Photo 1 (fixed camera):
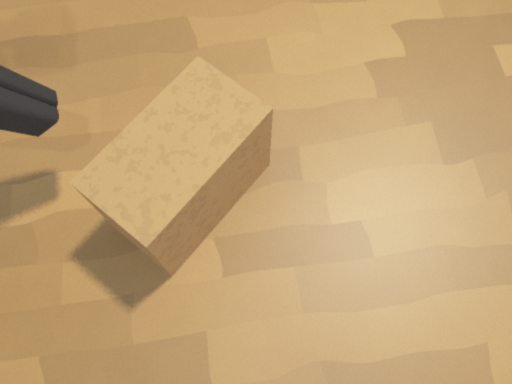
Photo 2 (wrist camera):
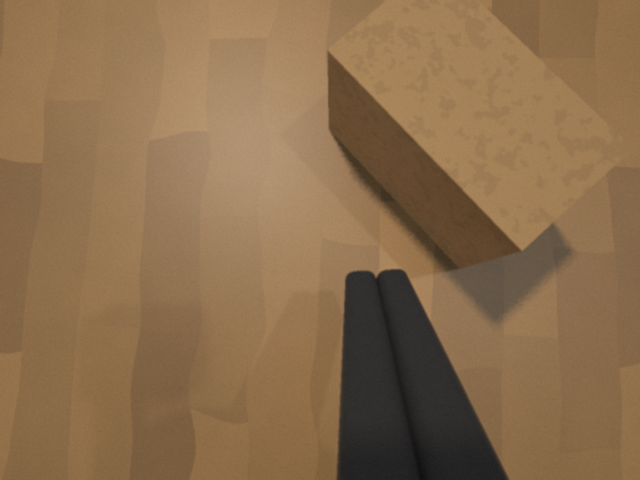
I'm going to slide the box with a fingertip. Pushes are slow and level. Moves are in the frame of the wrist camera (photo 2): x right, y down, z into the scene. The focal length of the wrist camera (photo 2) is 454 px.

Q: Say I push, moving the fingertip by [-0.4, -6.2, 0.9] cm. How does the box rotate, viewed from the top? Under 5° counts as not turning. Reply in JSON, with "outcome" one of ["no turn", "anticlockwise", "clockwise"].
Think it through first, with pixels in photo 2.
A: The push goes from [375, 293] to [355, 35].
In photo 2, it goes mostly up.
The center of mass is at [449, 136]. Projected to the push's height, it's at [467, 110].
The push's line passes left of the center of mass.
Pushing up, left of the center of mass, turns it clockwise.
Answer: {"outcome": "clockwise"}
